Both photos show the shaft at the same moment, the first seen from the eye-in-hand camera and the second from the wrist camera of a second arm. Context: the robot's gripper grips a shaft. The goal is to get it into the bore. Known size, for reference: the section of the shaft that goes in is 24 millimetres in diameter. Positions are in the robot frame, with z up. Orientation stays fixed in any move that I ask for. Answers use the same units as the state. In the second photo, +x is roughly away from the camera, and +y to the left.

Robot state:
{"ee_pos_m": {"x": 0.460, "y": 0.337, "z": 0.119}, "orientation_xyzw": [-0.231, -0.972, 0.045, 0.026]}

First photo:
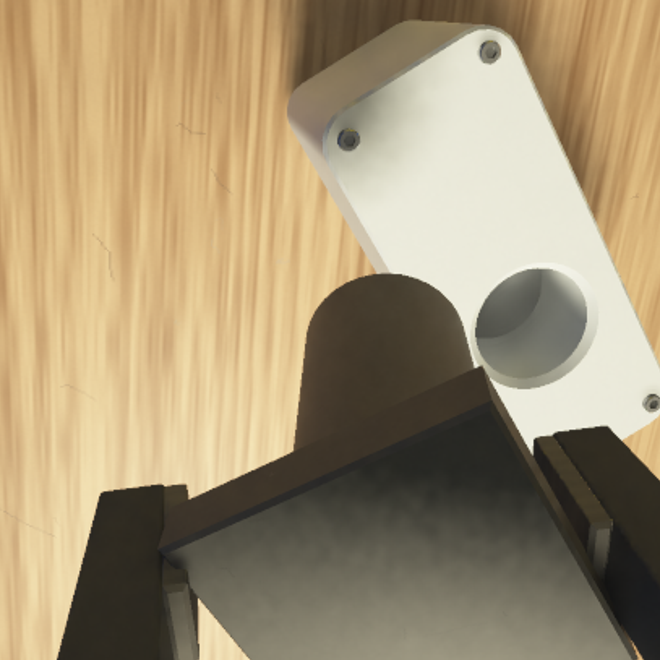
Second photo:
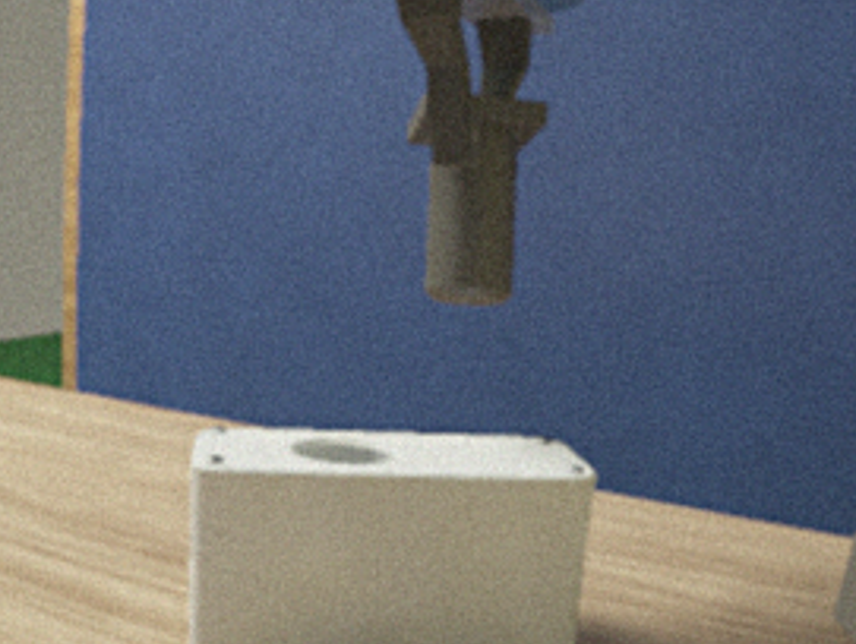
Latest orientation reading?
[-0.231, -0.972, 0.045, 0.026]
